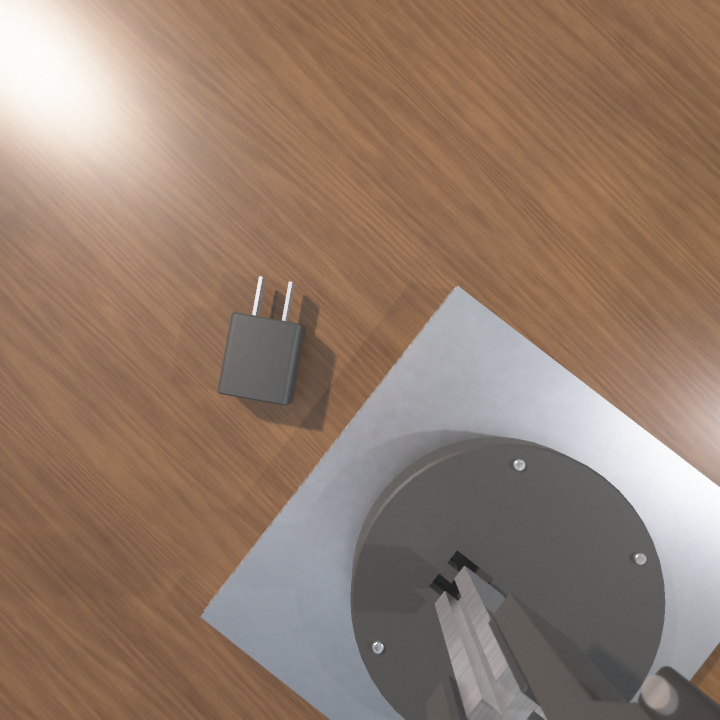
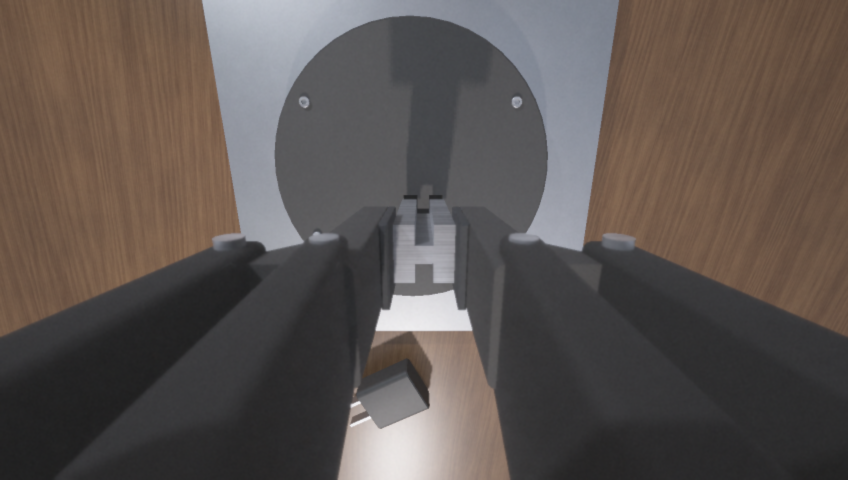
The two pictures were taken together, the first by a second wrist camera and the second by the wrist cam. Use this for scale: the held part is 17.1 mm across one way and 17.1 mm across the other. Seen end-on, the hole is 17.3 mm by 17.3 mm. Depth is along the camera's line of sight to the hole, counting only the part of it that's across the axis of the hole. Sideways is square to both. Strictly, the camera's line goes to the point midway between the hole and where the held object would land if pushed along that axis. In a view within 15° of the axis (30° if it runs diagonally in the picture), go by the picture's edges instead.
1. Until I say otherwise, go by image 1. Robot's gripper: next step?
It's lined up and straight, so push it straight in.

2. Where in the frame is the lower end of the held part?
[468, 599]

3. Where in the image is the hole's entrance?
[461, 582]

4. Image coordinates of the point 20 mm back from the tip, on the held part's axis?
[485, 639]

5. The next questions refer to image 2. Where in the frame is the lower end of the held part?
[423, 219]

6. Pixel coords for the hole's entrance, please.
[423, 214]

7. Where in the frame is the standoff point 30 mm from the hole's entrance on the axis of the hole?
[423, 231]

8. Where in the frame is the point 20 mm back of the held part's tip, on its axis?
[423, 231]

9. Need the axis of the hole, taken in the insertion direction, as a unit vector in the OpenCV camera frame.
[0.00, -0.28, 0.96]

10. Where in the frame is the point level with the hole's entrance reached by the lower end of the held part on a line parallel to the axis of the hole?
[423, 214]

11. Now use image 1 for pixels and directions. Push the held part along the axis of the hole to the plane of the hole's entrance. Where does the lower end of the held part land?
[461, 582]
